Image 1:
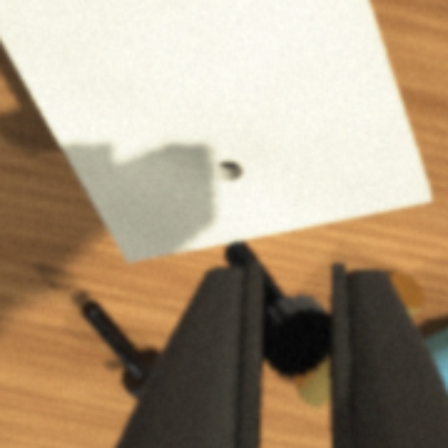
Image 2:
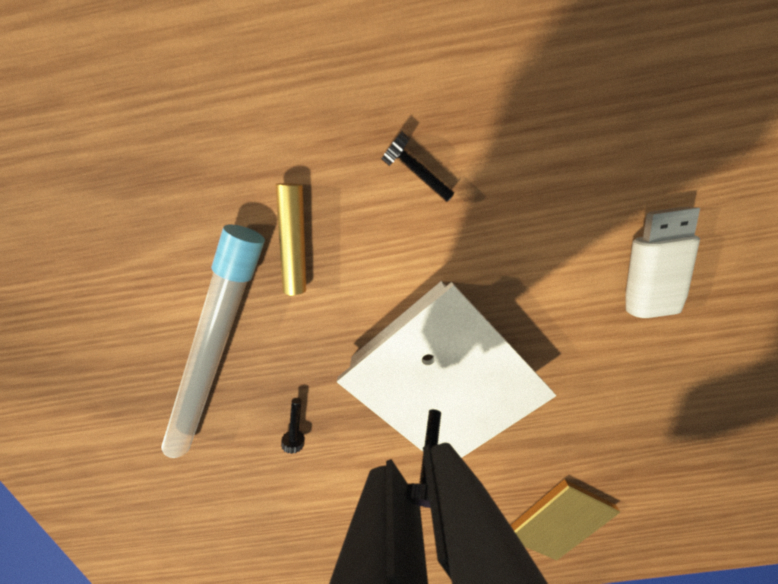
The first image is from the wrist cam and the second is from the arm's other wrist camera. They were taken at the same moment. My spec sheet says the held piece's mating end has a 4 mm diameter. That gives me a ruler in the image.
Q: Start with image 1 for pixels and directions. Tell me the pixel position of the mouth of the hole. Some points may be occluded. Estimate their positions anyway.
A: (228, 171)

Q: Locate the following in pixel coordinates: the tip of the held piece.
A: (236, 251)

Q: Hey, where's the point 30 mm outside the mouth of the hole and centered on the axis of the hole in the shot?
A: (216, 329)

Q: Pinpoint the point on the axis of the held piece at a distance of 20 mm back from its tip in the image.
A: (290, 328)

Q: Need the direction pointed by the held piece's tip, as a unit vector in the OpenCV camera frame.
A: [-0.37, -0.24, 0.90]

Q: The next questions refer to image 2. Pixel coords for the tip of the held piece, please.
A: (435, 411)

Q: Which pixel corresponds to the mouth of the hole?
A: (428, 359)

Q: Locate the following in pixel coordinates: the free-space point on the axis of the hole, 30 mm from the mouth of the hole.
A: (443, 426)

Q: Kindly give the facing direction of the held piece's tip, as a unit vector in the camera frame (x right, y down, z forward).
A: [0.21, -0.74, 0.64]

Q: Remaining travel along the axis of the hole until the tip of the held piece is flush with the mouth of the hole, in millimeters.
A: 20 mm

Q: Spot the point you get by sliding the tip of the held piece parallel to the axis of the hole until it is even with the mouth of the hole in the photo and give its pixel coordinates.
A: (426, 370)

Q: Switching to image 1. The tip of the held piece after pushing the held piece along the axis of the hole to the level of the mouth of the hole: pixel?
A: (242, 153)

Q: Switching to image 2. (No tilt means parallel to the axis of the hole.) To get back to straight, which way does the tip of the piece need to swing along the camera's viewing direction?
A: Away from the camera

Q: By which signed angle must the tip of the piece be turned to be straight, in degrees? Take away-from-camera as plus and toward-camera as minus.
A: +23°

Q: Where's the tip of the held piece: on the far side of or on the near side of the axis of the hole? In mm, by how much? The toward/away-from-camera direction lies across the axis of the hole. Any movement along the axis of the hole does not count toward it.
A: Far side, 4 mm

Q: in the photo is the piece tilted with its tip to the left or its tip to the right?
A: right
